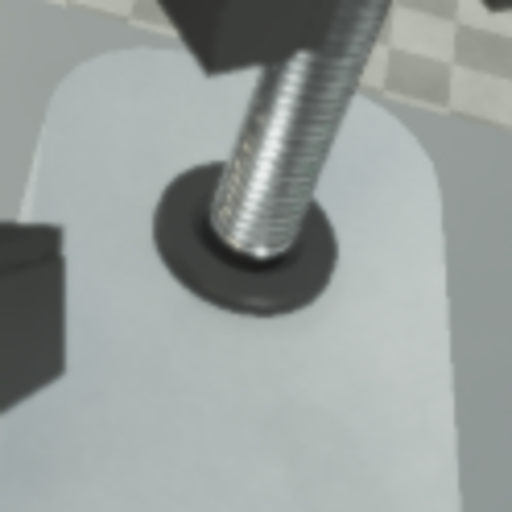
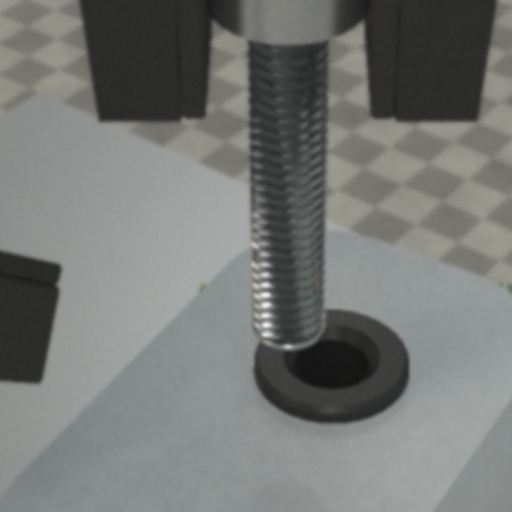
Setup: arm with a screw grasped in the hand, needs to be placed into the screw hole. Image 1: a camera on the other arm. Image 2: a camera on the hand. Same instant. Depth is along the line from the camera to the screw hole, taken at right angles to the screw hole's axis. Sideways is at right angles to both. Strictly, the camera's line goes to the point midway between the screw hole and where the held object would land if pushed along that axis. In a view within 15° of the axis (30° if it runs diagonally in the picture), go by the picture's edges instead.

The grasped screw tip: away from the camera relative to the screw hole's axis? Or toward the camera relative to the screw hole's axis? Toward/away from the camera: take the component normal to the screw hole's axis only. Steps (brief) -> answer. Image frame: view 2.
View 2: leading end at (288, 327), screw hole at (331, 356)
View 1: leading end at (253, 222), screw hole at (248, 227)
Let g be the gap along the axis, d the offset away from view 2's camera, and s the offset to the right in view 2
s ≈ -3.6 mm
In view 2 it looks 2.2 mm out along the axis: 0.75 g + 0.66 d + 0.01 s = 2.2
In view 1 it looks 0.2 mm across the axis (right is positive): -0.69 d + 0.73 s = 0.2
Solving: g = 6.6 mm, d = -4.1 mm
Answer: Toward
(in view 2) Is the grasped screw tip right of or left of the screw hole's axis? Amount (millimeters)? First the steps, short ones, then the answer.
Leading end at (288, 327), screw hole at (331, 356)
Gap along the axis ≈ 6.6 mm
Pushed straight in, it lands at (288, 388)
Its miss has a component of 43.2 px left
Scale that way ≈ 12.0 px/mm
Offset = 43.2 / 12.0 = 3.6 mm
Answer: Left, 3.6 mm
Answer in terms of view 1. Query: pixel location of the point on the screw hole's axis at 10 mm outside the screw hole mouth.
(284, 133)
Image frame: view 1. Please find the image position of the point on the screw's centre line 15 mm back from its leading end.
(312, 66)
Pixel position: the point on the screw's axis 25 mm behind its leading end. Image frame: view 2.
(288, 60)
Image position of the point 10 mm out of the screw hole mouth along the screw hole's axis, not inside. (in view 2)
(333, 263)
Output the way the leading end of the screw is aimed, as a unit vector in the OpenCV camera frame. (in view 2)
[0.00, 0.81, 0.58]
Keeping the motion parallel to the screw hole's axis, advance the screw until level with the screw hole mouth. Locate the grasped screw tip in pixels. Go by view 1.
(230, 282)
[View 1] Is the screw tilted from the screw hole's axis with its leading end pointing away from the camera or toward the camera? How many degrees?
0 degrees
